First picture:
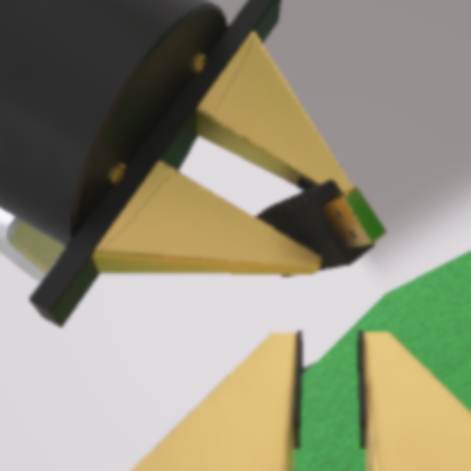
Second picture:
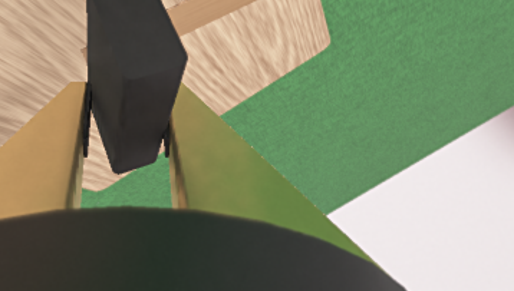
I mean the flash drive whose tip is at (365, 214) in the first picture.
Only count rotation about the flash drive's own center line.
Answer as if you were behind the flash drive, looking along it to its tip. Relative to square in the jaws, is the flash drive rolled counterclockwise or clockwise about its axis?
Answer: Counterclockwise
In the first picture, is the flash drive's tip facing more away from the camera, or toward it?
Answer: Toward
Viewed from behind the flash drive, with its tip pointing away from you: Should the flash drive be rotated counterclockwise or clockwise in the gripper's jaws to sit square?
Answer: Clockwise
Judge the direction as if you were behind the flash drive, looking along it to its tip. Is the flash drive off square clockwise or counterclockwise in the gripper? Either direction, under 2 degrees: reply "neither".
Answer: Counterclockwise
